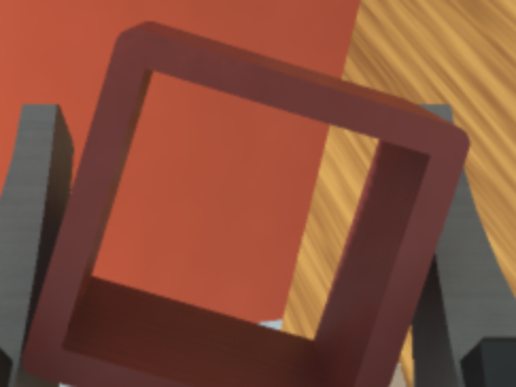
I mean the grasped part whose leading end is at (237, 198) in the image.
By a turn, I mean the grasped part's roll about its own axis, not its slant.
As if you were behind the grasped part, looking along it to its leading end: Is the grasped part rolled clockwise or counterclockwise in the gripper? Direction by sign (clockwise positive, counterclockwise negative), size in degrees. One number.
17

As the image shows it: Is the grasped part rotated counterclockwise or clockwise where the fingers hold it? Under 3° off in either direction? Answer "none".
Clockwise

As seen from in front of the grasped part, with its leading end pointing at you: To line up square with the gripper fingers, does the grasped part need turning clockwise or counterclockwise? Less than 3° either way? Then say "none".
Clockwise
